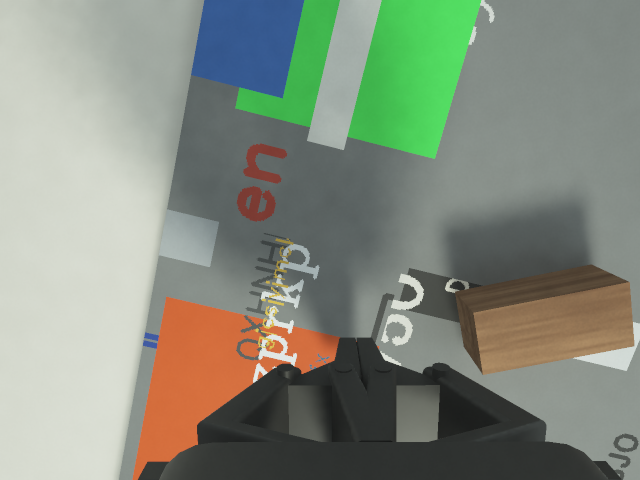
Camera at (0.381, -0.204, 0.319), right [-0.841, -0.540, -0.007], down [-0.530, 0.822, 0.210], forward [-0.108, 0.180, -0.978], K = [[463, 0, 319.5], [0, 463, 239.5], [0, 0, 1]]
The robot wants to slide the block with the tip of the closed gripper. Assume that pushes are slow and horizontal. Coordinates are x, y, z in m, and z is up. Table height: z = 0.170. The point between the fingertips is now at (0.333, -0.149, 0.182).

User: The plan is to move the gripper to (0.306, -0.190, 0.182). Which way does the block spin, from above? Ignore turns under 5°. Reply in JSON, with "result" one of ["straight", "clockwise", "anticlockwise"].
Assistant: {"result": "clockwise"}

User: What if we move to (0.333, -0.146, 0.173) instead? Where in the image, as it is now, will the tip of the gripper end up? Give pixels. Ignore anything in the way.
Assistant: (349, 363)

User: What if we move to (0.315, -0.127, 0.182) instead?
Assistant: (364, 447)

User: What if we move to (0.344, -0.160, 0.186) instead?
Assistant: (345, 331)
